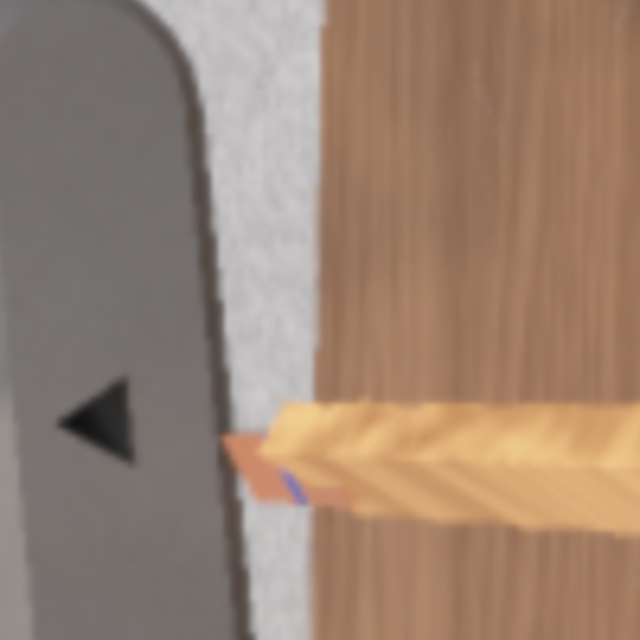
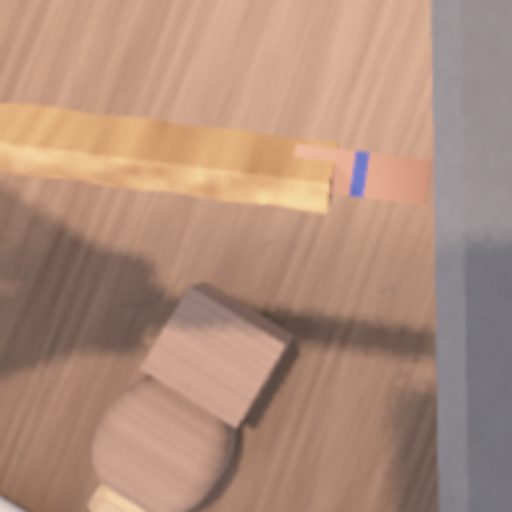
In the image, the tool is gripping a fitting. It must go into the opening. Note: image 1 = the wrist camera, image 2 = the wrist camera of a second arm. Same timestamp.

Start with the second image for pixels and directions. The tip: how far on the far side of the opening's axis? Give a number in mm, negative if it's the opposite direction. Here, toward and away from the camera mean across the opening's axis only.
6.8
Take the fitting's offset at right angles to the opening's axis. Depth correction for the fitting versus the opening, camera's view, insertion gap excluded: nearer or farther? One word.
nearer
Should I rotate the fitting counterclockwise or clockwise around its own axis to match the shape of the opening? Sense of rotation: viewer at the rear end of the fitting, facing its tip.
counterclockwise
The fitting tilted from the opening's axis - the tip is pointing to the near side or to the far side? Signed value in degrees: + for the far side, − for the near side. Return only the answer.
1
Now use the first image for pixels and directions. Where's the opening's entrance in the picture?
[106, 421]
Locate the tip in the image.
[254, 456]
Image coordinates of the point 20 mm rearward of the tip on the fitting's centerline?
[466, 464]
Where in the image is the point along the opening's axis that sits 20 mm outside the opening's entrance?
[299, 356]
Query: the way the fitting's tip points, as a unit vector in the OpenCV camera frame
[-0.54, 0.01, 0.84]
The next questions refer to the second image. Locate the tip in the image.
[428, 188]
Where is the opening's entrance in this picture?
[434, 221]
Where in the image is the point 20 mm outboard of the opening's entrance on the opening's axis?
[143, 225]
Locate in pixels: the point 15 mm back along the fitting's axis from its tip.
[227, 164]
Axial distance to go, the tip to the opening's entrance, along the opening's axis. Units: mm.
0.4 mm
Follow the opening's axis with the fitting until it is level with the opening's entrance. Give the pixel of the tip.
[434, 188]
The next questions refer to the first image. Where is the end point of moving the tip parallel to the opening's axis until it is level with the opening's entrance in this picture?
[250, 457]
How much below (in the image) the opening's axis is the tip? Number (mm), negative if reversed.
3.5
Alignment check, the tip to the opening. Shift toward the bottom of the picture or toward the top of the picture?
up
